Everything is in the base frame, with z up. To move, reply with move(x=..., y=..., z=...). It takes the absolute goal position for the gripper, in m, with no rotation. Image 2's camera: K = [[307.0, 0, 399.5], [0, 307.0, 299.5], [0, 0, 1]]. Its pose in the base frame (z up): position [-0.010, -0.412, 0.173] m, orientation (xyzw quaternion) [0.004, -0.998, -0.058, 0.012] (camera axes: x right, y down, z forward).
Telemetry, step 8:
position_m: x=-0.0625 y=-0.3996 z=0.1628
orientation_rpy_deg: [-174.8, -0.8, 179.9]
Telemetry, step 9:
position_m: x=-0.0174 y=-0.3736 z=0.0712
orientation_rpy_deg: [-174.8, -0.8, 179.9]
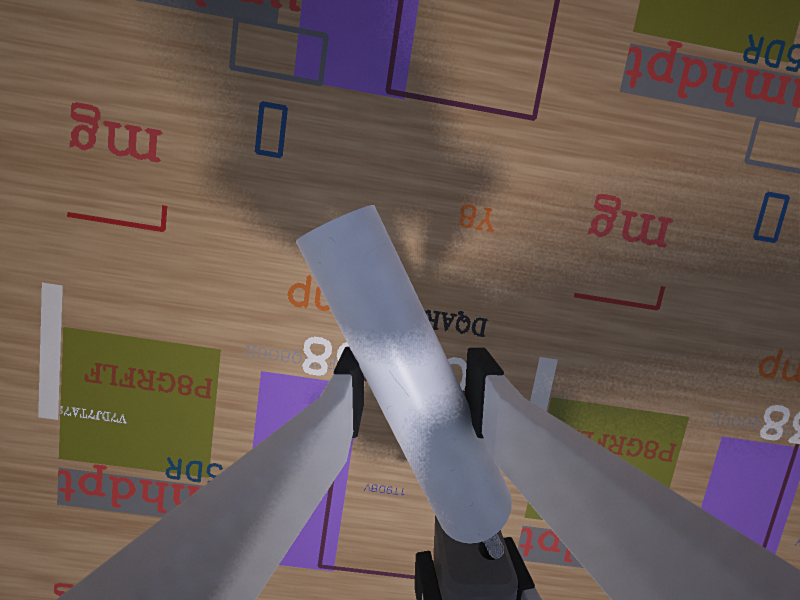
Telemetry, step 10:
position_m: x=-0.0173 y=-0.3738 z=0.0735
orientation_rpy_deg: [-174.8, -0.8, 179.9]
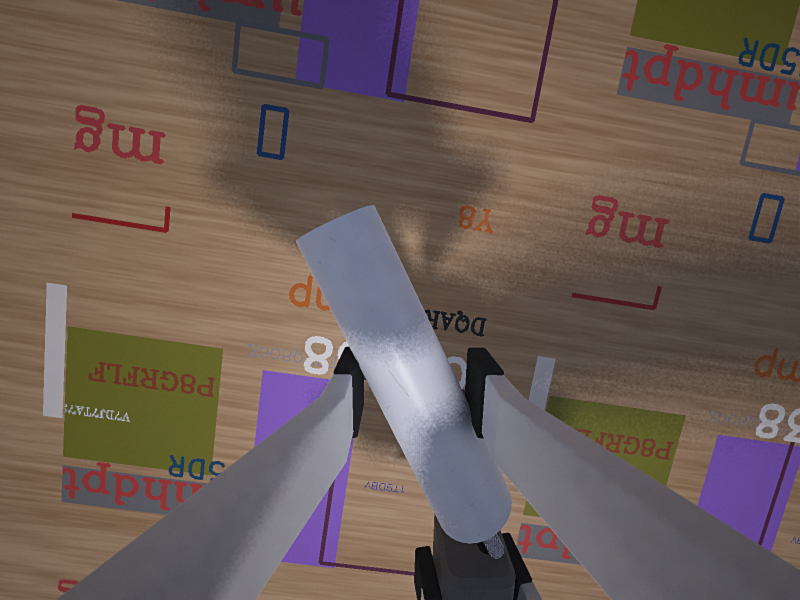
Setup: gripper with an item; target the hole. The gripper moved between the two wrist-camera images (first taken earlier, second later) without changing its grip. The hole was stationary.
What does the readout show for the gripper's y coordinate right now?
-0.3738 m
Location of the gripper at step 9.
x=-0.0174 y=-0.3736 z=0.0712
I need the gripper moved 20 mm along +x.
move(x=0.0027, y=-0.3738, z=0.0735)
